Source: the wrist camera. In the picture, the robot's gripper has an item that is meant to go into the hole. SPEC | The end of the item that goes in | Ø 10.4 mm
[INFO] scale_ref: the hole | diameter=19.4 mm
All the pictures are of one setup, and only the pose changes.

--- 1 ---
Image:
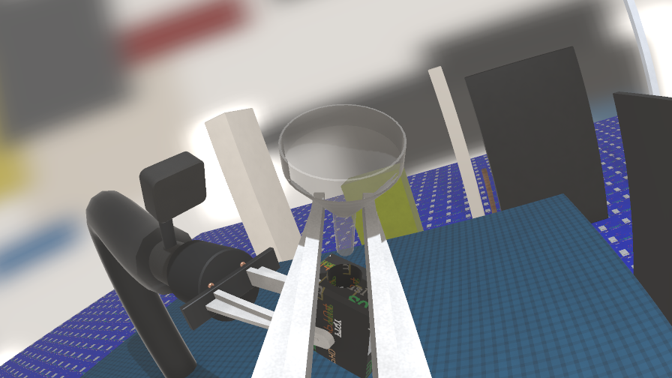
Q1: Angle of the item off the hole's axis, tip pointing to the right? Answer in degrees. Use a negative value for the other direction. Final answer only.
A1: 1
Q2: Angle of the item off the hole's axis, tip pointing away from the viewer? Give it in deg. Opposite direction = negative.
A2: 16
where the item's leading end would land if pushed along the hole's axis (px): (344, 281)

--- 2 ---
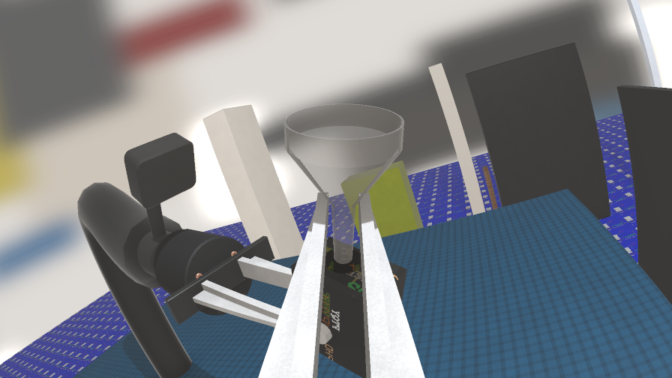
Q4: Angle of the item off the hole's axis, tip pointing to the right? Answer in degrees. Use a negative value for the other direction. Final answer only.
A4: 0
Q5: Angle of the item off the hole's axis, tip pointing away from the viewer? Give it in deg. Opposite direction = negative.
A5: 0
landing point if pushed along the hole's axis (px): (343, 260)

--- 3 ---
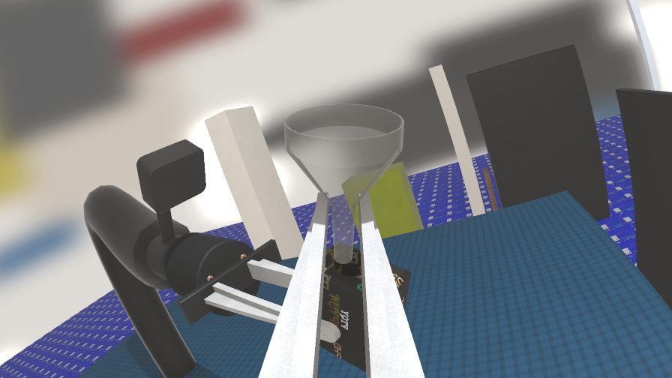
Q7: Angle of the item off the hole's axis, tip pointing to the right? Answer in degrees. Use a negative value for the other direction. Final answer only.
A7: 0
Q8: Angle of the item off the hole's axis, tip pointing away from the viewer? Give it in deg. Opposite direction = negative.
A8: 0
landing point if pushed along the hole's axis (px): (343, 274)

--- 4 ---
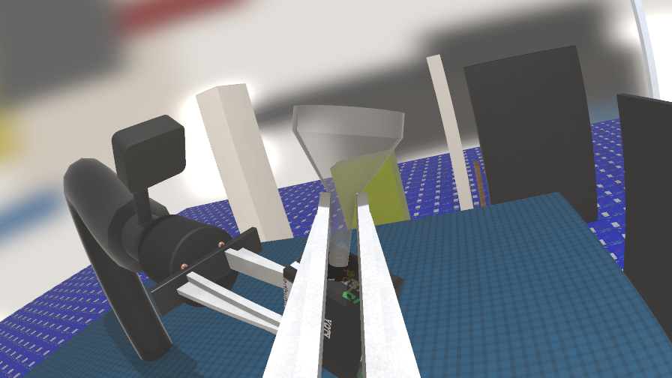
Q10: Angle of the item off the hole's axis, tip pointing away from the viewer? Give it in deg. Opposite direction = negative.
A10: -21
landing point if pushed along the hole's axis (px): (338, 266)

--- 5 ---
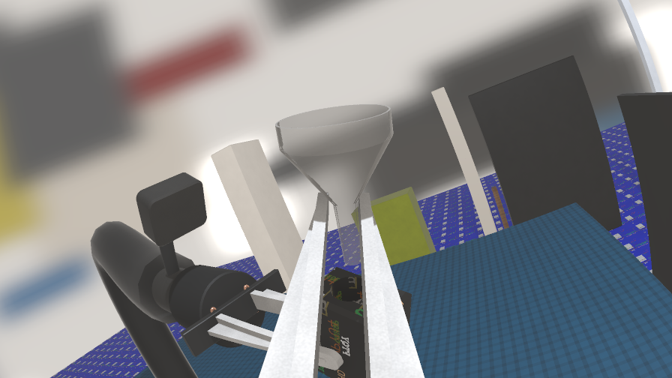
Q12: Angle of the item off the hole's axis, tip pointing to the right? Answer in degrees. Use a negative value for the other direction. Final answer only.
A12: 4
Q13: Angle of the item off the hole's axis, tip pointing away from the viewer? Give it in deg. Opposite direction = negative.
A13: -3
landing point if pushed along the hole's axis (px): (354, 291)

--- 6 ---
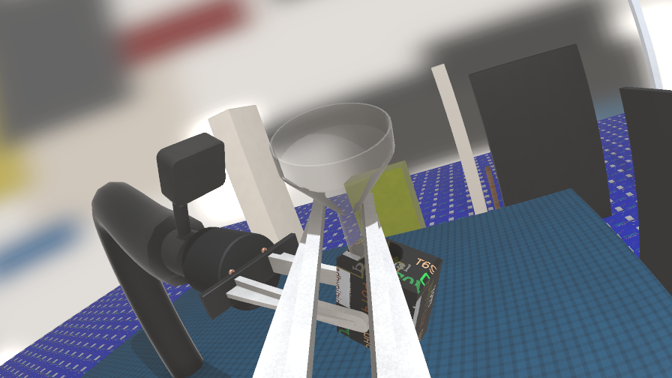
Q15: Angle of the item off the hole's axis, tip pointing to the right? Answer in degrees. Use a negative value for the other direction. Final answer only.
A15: 10
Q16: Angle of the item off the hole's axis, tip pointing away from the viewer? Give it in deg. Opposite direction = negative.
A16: 11
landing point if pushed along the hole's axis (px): (358, 261)

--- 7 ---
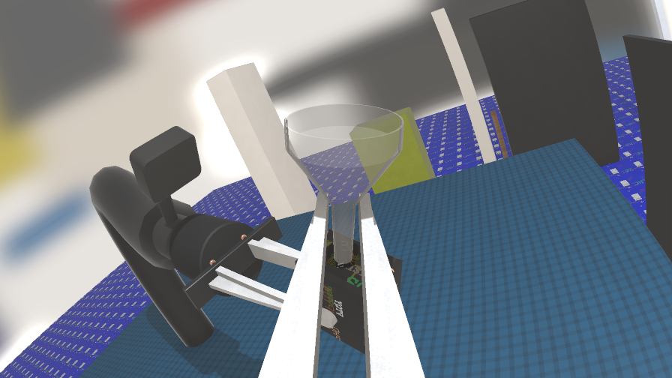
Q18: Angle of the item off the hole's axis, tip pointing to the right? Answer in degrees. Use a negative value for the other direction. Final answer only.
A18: -4
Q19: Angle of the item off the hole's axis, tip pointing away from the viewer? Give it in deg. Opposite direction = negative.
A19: -8
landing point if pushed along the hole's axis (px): (344, 269)
